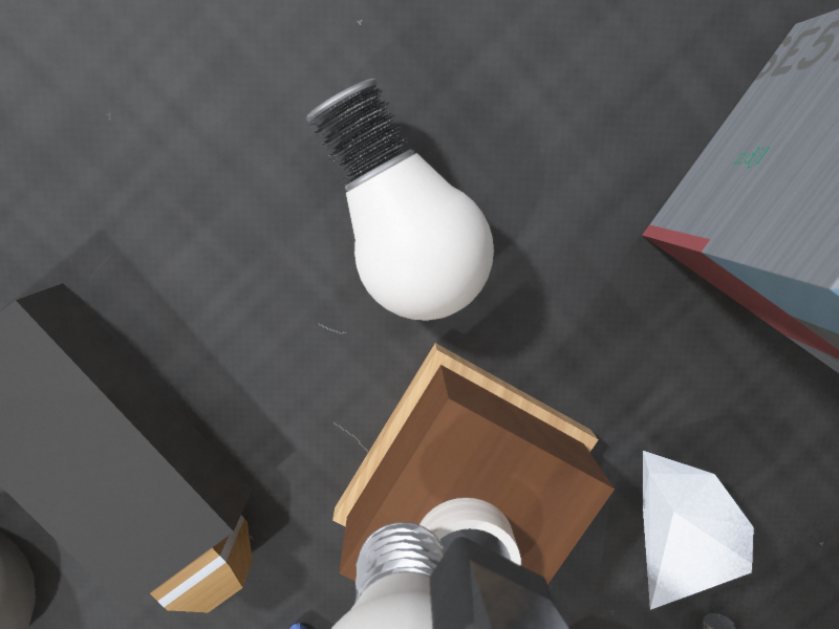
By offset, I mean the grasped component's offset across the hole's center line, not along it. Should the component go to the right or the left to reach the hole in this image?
The right
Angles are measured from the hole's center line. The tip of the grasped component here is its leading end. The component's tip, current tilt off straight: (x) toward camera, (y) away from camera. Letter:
y
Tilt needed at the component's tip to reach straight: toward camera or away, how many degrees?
Toward, 2°
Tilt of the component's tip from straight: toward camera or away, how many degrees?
Away, 2°
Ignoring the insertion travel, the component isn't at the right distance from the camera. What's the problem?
It's too close to the camera.
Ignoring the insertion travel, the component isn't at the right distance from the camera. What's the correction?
Move it farther from the camera.
